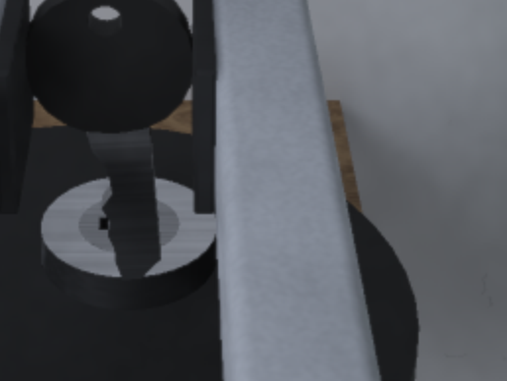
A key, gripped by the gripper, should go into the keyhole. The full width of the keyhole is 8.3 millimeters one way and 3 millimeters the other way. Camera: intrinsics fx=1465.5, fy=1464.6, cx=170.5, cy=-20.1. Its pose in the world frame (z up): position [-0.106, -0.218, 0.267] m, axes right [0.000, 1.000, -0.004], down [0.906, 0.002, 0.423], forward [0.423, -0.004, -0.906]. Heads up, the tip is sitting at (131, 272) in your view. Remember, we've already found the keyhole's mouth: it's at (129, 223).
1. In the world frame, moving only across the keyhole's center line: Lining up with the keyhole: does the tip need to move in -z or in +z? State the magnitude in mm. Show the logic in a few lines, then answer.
Move right ≈ -0.3 mm, along [0.00, 1.00, -0.04]
Move away from the camera ≈ 13.3 mm, along [0.00, -0.04, -1.00]
z: -0.3 × -0.04 + 13.3 × -1.0 = -13.3 mm
=> -z, 13.3 mm

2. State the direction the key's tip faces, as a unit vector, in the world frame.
[1.00, 0.07, -0.07]

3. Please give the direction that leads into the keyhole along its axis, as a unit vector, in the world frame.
[1.00, 0.00, 0.00]

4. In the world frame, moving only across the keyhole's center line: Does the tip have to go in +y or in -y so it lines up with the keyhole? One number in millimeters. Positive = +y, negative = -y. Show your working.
Move right ≈ -0.3 mm, along [0.00, 1.00, -0.04]
Move away from the camera ≈ 13.3 mm, along [0.00, -0.04, -1.00]
y: -0.3 × 1.0 + 13.3 × -0.04 = -0.8 mm
=> -0.8

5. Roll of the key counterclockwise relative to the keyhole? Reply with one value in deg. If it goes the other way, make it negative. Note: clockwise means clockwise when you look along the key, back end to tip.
0

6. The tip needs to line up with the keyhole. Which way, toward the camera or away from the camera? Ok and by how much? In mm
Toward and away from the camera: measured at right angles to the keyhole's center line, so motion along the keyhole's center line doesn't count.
away, 13.3 mm

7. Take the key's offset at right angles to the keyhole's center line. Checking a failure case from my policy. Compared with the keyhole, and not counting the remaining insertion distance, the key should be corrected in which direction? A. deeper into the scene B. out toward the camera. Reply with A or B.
A

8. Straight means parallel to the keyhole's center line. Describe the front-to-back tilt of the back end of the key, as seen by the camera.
Leaning toward the camera

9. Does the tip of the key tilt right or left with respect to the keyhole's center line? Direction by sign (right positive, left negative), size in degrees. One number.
4
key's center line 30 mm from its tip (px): (112, 79)
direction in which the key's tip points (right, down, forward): [0.07, 0.87, 0.49]
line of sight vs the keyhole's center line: 56 degrees
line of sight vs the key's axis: 50 degrees
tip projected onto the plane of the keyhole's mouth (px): (131, 282)
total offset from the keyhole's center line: 13.3 mm
